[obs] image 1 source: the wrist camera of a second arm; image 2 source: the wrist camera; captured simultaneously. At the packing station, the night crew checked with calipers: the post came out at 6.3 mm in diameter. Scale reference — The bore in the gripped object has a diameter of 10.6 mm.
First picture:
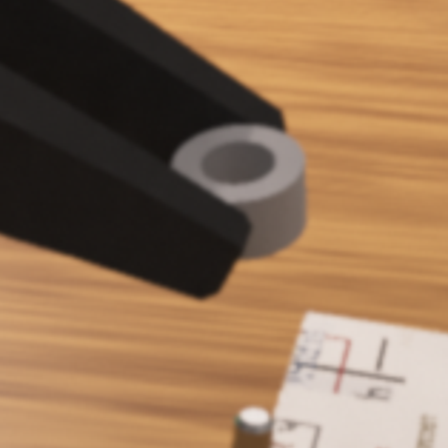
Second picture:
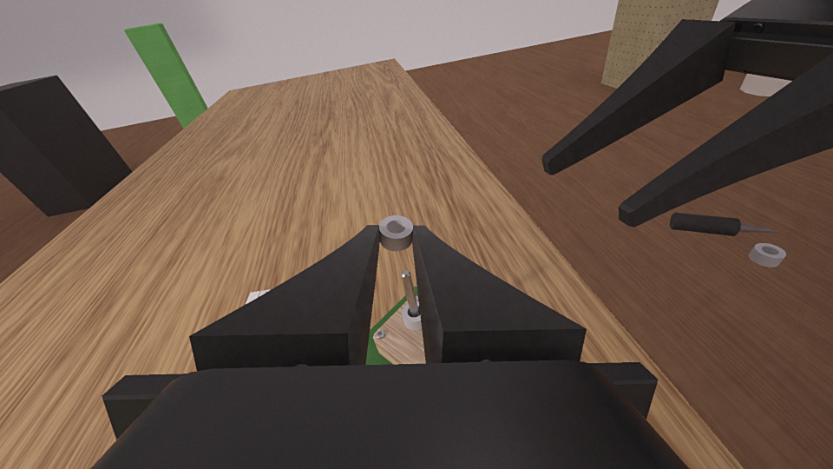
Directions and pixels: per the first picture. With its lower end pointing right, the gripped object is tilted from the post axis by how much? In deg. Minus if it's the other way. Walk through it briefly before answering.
Lower end at (242, 223)
10 mm back along its center line: (238, 164)
If it were straight, that would be at (248, 159)
The difference has a component of 9.7 px left
At about 7.14 px/mm, that's 9.7 / 7.14 = 1.4 mm
Its back end leans asin(1.4 / 10) = 8° that way, so its lower end points right
Final answer: 8
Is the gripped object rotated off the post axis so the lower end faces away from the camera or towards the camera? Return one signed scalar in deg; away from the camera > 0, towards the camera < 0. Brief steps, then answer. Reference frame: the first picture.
If it were straight, the gripped object would be seen about 63° from end-on
It's seen about 54° from end-on
Its back end leans 63 - 54 = 9° towards the camera, so its lower end points away from the camera
Final answer: 9
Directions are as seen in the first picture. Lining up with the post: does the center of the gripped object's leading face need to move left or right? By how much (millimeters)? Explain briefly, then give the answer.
Lower end at (242, 223), post at (254, 416)
Gap along the axis ≈ 31.8 mm
Pushed straight on, it lands at (225, 409)
Its miss has a component of 30.5 px left
Scale that way ≈ 6.53 px/mm
Offset = 30.5 / 6.53 = 4.7 mm
Final answer: Right, 4.7 mm
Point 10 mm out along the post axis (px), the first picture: (260, 360)
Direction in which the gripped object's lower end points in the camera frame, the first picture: [0.09, 0.71, 0.70]
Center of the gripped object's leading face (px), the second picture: (396, 239)
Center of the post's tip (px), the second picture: (405, 272)
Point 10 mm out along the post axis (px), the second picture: (403, 261)
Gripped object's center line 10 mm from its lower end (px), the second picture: (396, 226)
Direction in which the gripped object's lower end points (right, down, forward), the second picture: [-0.05, 0.71, 0.70]
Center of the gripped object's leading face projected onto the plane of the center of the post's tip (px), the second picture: (405, 278)
